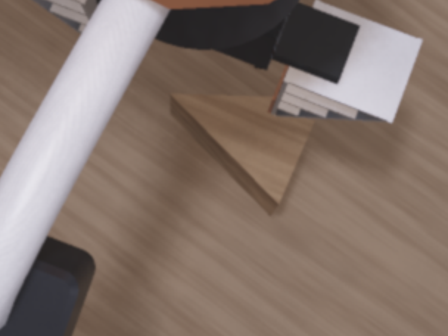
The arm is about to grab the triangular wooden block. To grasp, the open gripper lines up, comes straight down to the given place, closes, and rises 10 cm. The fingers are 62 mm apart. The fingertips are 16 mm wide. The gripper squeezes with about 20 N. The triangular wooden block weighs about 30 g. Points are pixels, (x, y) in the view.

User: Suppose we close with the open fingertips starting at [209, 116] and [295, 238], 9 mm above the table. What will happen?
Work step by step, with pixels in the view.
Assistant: Way in: a finger hits the triangular wooden block at [214, 95].
Answer: A finger hits the triangular wooden block on the way in.
